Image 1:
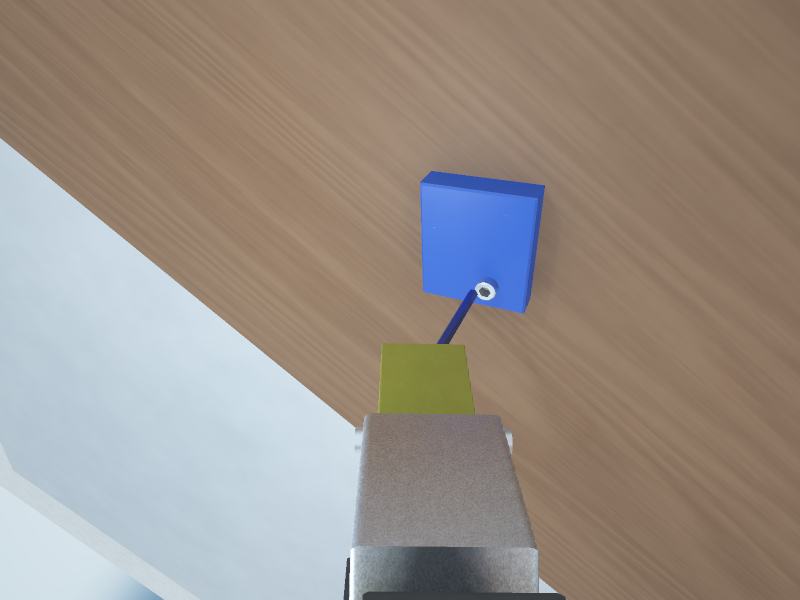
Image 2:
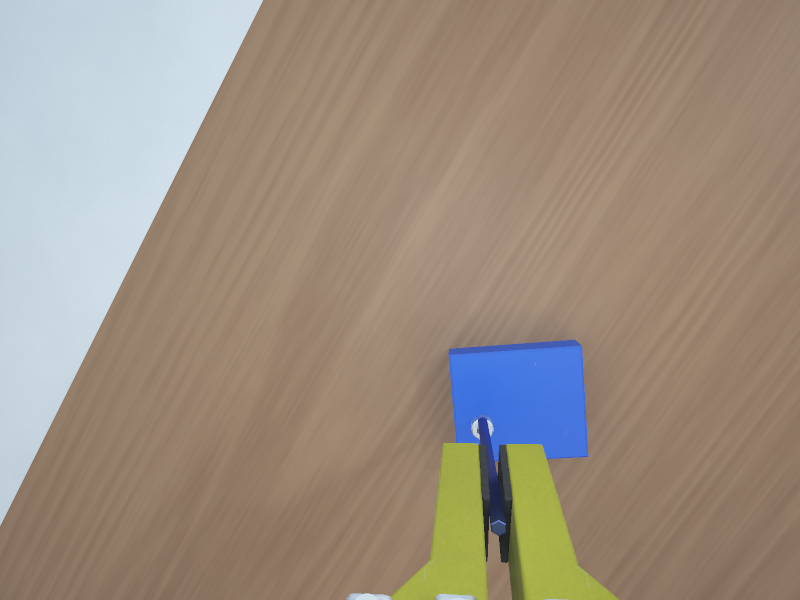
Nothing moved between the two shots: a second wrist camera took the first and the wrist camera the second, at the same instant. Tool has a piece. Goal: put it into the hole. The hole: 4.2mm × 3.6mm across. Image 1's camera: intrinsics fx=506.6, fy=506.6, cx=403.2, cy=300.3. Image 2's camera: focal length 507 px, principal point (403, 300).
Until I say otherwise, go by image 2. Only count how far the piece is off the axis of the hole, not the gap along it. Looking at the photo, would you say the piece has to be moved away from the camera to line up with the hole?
Yes
